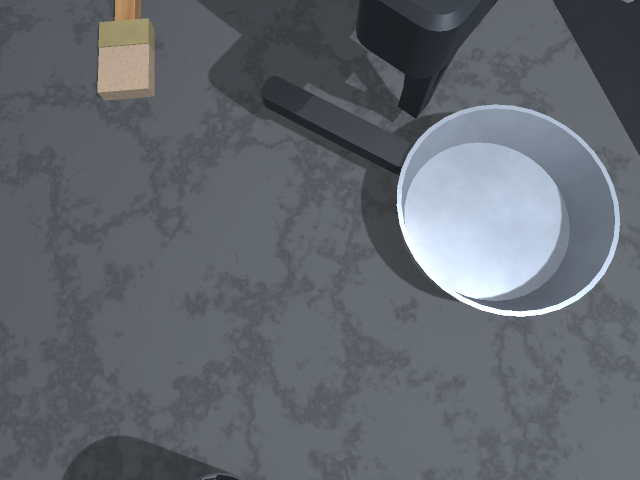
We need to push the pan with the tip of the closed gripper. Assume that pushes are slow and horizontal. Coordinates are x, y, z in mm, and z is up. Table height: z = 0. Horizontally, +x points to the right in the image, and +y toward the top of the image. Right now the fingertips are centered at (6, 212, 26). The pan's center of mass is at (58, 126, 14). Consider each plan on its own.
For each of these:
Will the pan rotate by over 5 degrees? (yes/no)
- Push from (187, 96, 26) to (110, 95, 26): yes
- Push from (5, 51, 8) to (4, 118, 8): yes
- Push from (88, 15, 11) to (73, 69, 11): no
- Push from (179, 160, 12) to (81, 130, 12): no
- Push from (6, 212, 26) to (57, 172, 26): yes
